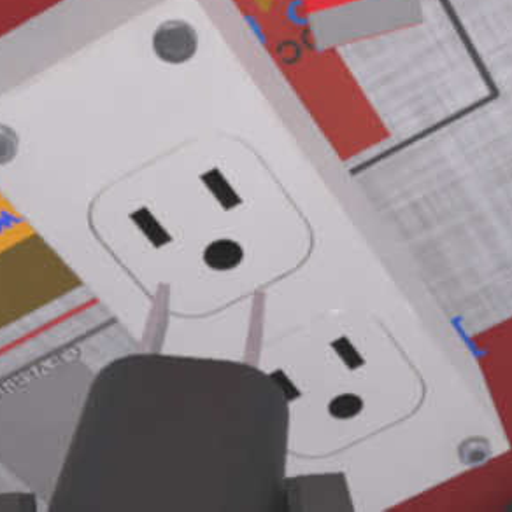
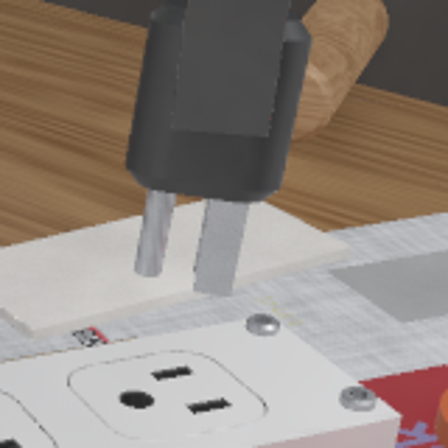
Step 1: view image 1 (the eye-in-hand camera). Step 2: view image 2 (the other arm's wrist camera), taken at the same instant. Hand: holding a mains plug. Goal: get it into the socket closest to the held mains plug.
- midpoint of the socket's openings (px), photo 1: [203, 230]
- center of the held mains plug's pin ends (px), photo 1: [210, 334]
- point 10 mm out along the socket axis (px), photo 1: [206, 273]
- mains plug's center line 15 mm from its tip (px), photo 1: [193, 416]
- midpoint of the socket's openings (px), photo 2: [165, 393]
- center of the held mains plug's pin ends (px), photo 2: [181, 279]
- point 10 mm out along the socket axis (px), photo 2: [171, 344]
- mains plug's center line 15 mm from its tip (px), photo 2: [197, 194]
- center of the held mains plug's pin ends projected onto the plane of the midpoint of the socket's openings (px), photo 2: [165, 394]
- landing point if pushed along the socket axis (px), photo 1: [204, 230]
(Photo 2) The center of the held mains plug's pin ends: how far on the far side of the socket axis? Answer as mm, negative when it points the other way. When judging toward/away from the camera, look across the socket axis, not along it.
-0.1
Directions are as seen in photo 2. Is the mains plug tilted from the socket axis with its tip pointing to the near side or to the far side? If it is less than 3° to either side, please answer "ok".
near side
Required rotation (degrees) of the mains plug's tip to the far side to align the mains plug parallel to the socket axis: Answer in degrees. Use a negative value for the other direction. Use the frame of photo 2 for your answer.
+11
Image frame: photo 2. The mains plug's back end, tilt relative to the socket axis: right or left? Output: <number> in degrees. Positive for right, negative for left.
+3
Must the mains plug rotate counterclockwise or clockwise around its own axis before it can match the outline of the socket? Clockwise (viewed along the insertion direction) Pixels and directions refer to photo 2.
counterclockwise
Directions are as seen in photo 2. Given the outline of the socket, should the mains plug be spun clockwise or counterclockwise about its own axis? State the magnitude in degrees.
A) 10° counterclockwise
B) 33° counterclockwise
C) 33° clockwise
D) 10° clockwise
B
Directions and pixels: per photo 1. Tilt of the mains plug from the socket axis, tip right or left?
right
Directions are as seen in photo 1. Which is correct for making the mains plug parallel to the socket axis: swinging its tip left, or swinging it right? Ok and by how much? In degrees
10° left
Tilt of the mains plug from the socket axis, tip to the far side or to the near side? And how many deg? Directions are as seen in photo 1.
4° to the far side
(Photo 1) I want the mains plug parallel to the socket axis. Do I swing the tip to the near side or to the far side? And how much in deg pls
4° to the near side
